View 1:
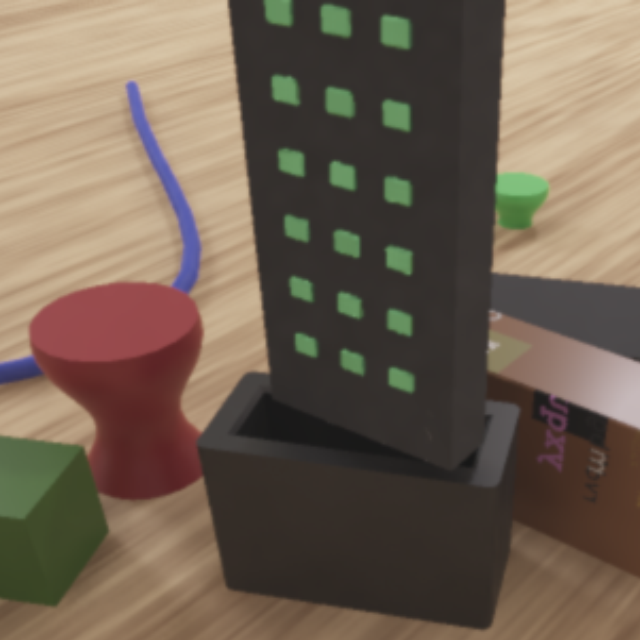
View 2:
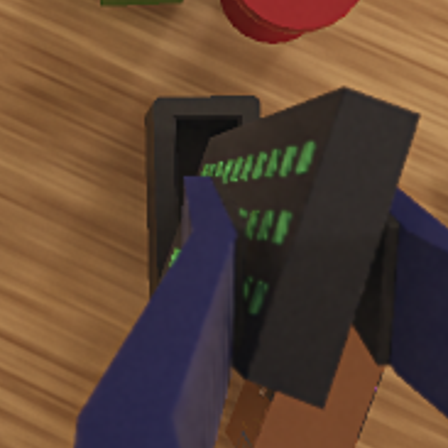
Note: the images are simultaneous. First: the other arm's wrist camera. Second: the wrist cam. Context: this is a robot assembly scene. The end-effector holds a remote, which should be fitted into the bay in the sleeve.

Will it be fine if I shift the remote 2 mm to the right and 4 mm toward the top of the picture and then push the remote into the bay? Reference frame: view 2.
Not yet. Roll the remote 21.2 deg anticlockwise, as seen from its tail end. Then make that move, and push it straight in.

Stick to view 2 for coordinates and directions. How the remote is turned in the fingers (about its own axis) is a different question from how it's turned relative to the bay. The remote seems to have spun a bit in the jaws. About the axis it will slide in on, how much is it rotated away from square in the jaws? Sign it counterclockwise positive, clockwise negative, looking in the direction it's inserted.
-21.2°

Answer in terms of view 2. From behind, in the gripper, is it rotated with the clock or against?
with
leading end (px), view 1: [375, 421]
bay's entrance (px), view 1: [362, 424]
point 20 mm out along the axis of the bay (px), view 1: [357, 342]
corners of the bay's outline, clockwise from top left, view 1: [263, 388], [487, 417], [472, 464], [233, 432]
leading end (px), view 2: [202, 223]
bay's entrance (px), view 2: [210, 210]
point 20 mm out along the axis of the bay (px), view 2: [219, 210]
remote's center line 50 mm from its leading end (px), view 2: [235, 228]
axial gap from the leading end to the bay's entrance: 3 mm
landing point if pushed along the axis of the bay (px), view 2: [201, 223]
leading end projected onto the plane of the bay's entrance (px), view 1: [375, 433]
